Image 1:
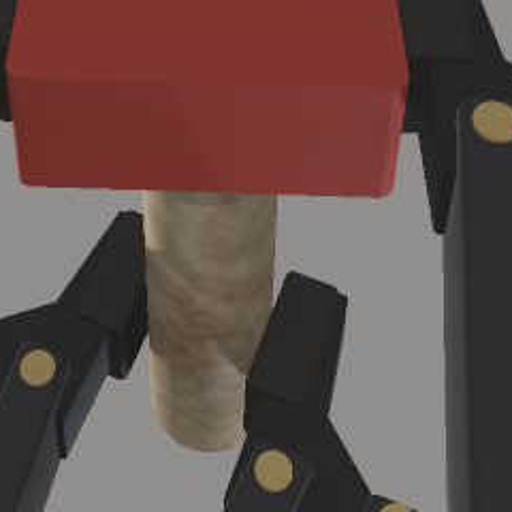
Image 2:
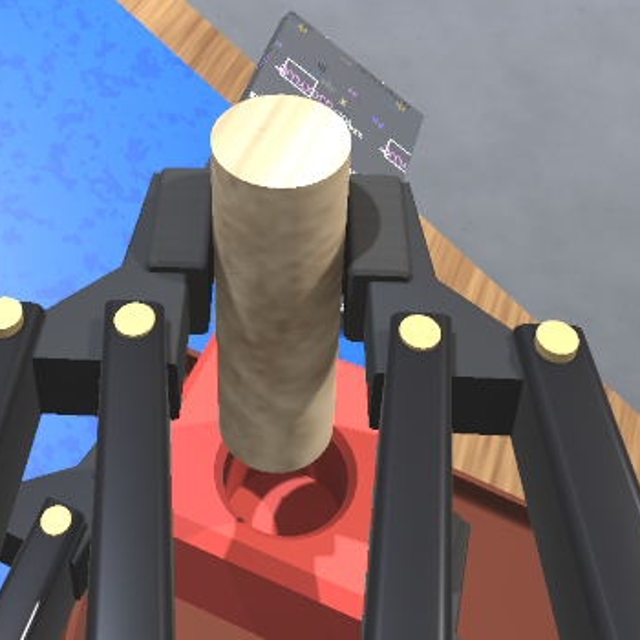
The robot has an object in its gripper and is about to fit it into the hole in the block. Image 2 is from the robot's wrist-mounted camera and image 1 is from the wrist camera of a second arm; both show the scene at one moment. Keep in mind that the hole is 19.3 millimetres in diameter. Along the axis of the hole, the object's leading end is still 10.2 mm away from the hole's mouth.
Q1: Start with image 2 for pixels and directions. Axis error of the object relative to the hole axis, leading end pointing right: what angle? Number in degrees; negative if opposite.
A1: 0

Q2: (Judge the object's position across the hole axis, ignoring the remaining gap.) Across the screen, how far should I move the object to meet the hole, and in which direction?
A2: 1.7 mm to the right

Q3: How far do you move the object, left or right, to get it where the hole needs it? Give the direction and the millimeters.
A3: 1.7 mm right

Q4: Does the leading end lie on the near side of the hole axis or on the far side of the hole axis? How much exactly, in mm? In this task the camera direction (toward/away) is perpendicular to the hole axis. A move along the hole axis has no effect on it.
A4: 1.4 mm to the far side
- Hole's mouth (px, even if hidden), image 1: (193, 94)
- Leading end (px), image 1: (210, 146)
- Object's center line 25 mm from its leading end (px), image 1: (209, 269)
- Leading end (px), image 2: (275, 419)
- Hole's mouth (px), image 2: (285, 469)
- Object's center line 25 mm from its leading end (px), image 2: (277, 305)
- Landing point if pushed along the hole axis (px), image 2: (274, 460)
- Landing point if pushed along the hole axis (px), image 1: (211, 89)
